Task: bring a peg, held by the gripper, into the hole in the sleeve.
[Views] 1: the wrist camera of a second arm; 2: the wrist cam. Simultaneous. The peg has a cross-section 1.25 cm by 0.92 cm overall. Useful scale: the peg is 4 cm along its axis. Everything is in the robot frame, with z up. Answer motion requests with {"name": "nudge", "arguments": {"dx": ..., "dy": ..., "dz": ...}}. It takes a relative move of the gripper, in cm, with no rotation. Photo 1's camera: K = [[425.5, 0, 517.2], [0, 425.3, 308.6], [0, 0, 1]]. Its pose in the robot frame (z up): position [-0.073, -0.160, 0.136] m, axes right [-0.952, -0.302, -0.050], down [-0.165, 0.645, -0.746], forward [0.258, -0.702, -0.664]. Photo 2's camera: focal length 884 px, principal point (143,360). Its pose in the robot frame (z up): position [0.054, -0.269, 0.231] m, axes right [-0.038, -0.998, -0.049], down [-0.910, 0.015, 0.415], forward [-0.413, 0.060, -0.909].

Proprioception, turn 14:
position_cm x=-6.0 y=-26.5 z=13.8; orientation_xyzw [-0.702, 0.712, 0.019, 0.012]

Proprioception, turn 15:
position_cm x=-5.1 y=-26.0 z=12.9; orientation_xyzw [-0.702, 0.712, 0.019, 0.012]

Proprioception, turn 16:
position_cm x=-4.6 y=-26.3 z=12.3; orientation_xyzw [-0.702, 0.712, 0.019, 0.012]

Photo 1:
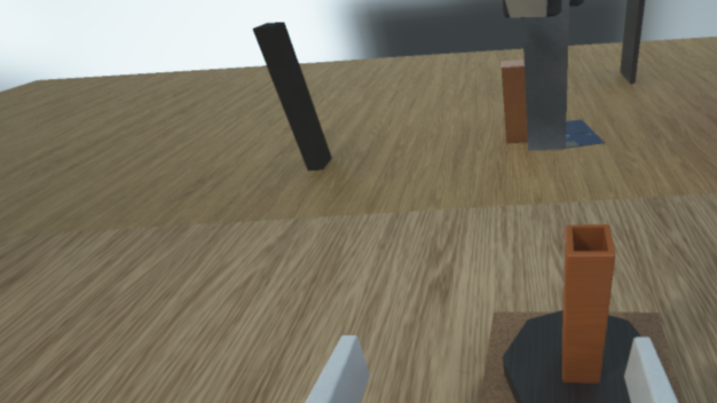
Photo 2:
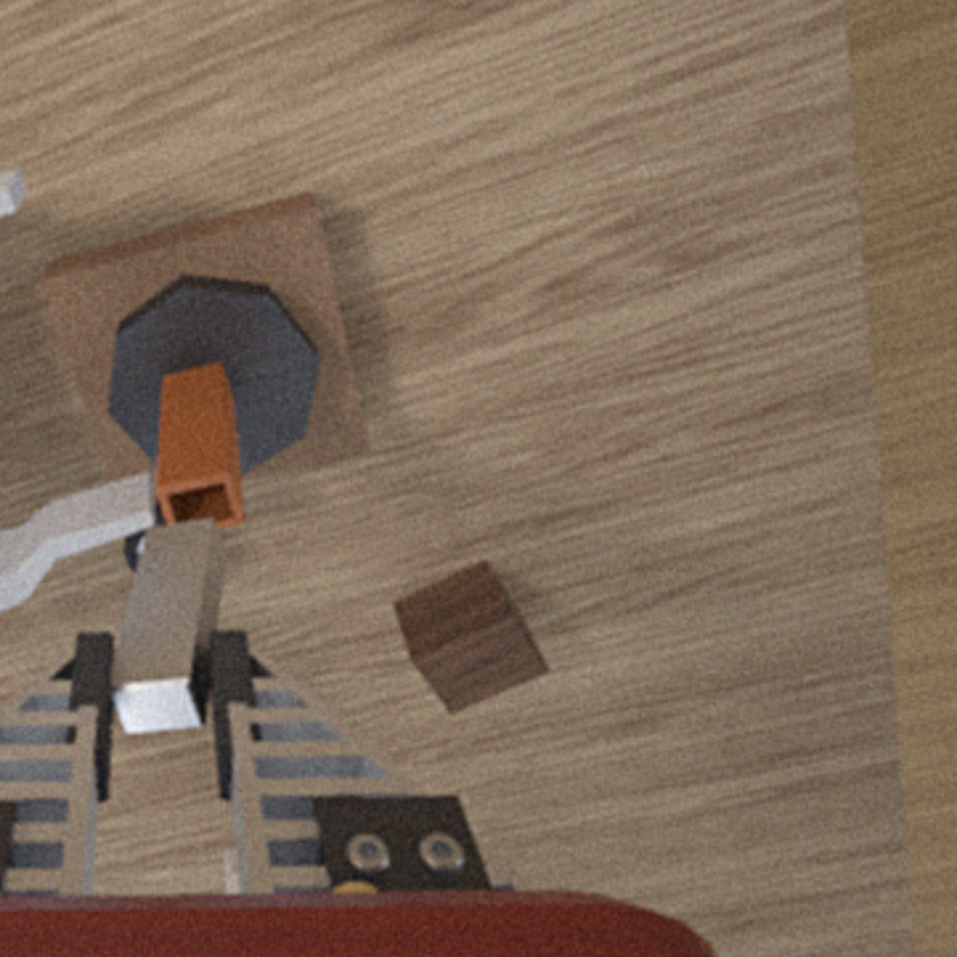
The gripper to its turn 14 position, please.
{"name": "nudge", "arguments": {"dx": -1.4, "dy": -0.2, "dz": 1.5}}

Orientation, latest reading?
[-0.702, 0.712, 0.019, 0.012]
